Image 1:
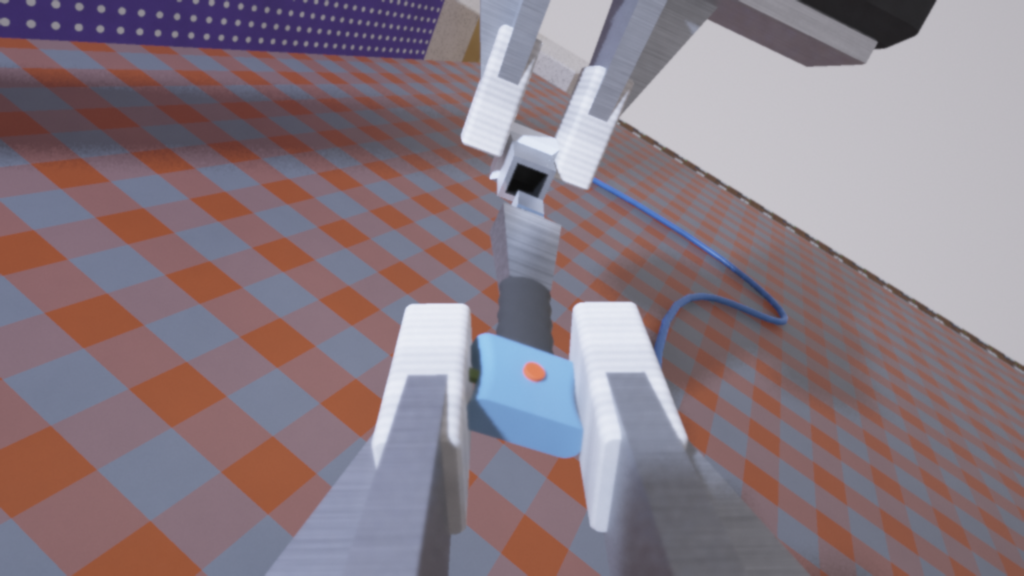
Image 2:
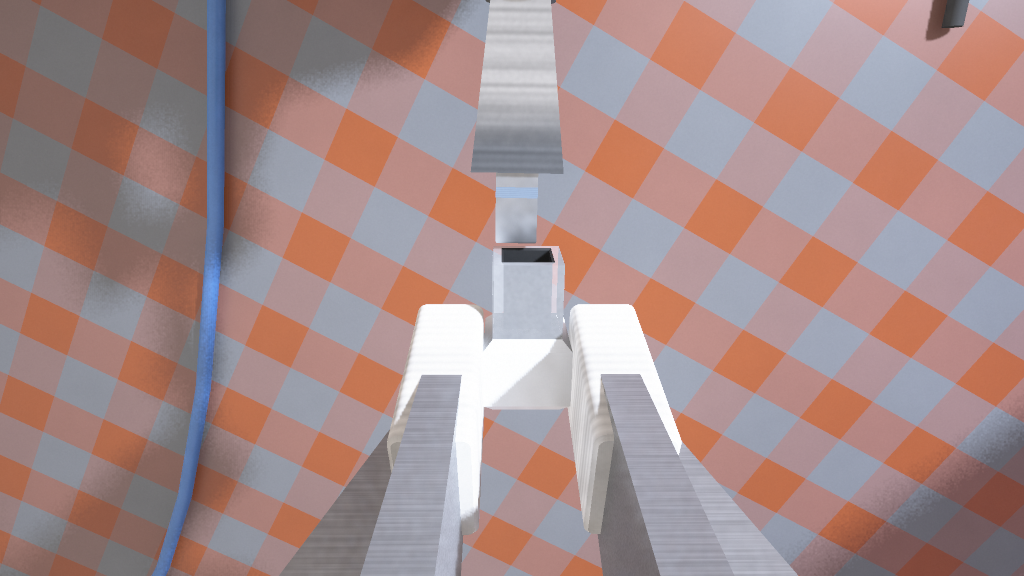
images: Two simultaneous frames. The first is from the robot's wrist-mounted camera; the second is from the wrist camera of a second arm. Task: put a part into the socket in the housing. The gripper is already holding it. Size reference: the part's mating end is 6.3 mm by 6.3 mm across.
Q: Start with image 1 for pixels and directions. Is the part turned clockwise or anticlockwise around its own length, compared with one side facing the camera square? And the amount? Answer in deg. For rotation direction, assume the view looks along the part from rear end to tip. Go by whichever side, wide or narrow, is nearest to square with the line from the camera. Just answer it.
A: 24 degrees clockwise
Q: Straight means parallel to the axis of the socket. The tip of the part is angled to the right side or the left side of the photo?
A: It is angled to the right side.
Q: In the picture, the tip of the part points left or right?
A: right
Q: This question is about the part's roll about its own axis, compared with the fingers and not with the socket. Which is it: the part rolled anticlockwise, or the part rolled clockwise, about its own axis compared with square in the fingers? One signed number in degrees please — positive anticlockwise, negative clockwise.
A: -23
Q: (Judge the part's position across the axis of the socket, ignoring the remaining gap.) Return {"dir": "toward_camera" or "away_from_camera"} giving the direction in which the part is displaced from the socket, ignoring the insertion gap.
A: {"dir": "away_from_camera"}
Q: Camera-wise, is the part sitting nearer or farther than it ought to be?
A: farther
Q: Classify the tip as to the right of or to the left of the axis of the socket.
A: Left
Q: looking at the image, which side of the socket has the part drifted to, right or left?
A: left
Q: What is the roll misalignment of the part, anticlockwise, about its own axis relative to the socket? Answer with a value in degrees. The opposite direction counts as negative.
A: -2
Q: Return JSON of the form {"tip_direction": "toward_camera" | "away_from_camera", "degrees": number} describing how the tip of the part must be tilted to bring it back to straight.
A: {"tip_direction": "away_from_camera", "degrees": 4}
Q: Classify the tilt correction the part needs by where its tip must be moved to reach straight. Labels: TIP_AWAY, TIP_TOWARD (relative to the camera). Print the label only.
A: TIP_AWAY
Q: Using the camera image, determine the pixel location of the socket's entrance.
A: (526, 183)
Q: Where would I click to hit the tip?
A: (525, 206)
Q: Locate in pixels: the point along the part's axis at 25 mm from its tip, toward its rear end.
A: (525, 263)
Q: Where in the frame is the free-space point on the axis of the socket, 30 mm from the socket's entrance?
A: (533, 242)
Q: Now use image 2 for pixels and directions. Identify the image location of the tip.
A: (516, 239)
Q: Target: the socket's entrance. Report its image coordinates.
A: (527, 254)
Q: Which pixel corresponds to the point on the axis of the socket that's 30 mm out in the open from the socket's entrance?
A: (530, 40)
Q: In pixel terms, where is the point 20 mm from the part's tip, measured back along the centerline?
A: (518, 108)
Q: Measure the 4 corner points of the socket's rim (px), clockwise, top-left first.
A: (503, 248), (549, 248), (552, 261), (503, 261)
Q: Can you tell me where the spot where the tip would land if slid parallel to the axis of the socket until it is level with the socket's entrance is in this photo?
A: (516, 246)
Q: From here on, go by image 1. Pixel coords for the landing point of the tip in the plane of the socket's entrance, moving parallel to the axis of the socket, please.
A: (524, 204)
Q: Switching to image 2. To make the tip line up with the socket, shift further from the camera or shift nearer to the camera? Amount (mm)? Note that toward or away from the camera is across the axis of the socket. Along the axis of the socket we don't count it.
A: 4.9 mm nearer
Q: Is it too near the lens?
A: No
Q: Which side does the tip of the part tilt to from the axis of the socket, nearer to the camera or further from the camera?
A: Nearer
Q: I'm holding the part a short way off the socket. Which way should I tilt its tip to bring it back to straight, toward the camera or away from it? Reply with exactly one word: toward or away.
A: away
